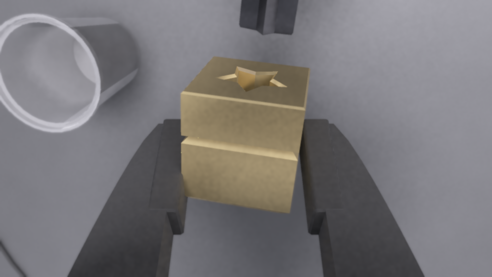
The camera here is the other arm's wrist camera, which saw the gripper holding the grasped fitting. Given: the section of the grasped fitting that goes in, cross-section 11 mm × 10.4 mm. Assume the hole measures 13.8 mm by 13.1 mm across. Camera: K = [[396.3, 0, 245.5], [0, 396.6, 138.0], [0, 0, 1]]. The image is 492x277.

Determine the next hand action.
Swing the grasped fitting's tail end 2 degrees left, pivoting on its tip. Move the grasped fitting 2 mm left and 2 mm to the far side. Then guide it straight in.

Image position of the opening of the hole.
(252, 78)

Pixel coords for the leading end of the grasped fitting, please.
(266, 29)

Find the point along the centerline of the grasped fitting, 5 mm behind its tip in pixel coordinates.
(270, 3)

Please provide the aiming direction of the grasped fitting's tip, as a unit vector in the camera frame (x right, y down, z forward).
[-0.11, 0.87, 0.47]

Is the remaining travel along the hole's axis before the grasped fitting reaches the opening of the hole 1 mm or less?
No

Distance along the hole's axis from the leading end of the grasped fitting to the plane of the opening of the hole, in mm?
12 mm

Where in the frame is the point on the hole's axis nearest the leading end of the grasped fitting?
(256, 25)

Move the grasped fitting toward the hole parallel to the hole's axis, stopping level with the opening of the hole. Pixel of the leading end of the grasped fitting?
(261, 82)
